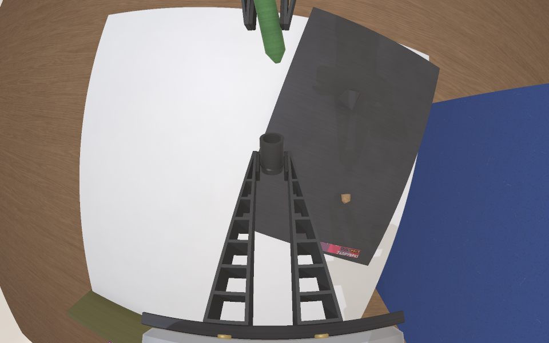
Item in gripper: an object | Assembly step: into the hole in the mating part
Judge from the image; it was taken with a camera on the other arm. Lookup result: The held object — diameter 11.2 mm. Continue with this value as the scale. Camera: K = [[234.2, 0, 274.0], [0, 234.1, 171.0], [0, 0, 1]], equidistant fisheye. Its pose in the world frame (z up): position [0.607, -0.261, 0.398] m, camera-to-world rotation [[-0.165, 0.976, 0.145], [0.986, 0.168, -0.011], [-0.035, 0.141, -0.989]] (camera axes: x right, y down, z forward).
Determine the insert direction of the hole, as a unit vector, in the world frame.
[0.86, 0.12, -0.50]
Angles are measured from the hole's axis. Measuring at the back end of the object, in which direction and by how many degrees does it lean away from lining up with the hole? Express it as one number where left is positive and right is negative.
+11°
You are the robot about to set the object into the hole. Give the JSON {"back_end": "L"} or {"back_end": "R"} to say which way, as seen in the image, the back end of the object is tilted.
{"back_end": "L"}
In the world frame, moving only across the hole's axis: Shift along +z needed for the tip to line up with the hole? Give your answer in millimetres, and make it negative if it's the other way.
7.1
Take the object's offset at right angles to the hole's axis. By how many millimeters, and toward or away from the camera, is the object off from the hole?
8.1 mm away from the camera.
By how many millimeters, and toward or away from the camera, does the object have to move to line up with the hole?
8.1 mm toward the camera.
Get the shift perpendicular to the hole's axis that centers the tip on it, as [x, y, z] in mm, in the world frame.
[4.5, -2.3, 7.1]
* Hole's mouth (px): [271, 138]
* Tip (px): [277, 62]
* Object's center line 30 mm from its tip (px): [267, 10]
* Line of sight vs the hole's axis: 60°
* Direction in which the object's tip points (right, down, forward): [0.19, 0.79, 0.59]
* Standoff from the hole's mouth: 44.4 mm
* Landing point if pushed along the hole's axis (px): [277, 132]
